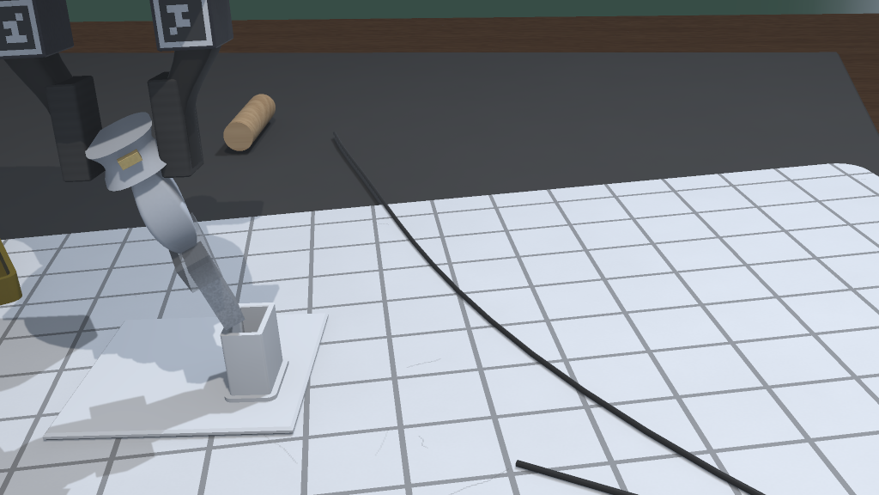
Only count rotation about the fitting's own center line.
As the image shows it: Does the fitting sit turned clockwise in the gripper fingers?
no
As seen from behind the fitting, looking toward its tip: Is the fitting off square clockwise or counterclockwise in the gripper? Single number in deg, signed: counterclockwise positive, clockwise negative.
25
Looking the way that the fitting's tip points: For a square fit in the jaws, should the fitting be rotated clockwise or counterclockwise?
clockwise
